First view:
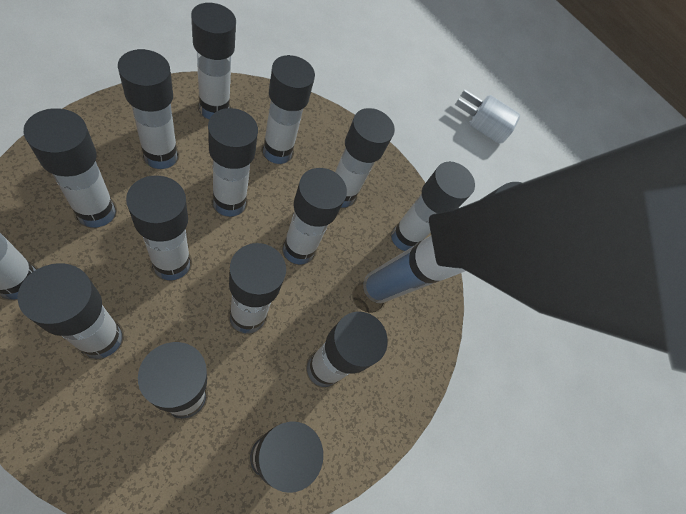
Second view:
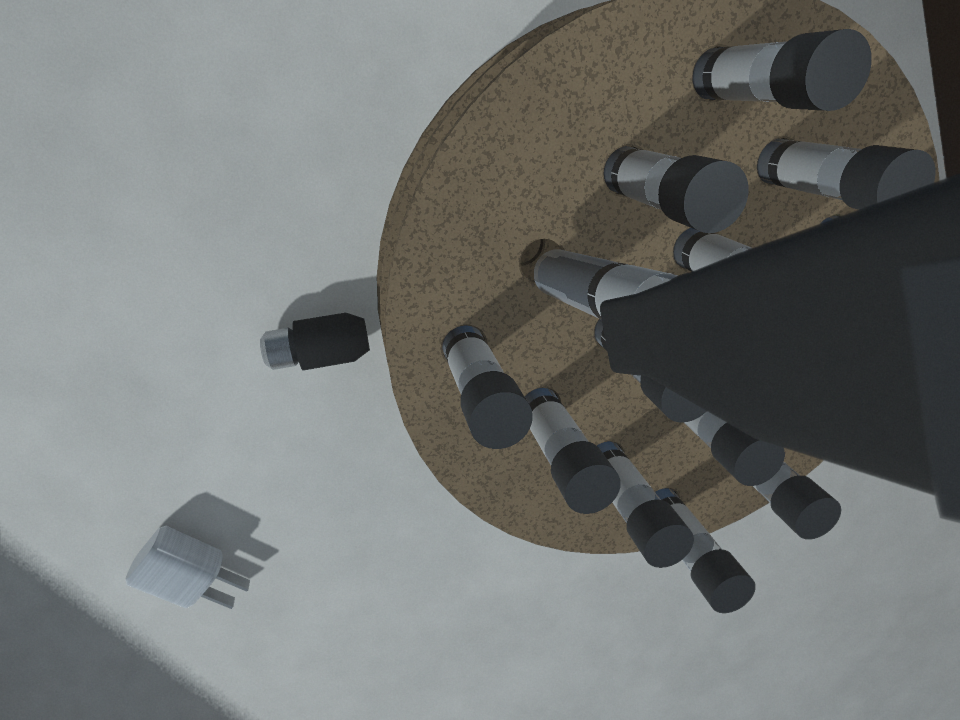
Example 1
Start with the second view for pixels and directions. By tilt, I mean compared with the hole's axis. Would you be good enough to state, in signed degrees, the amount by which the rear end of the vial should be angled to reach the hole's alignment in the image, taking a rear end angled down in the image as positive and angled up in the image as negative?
+10°
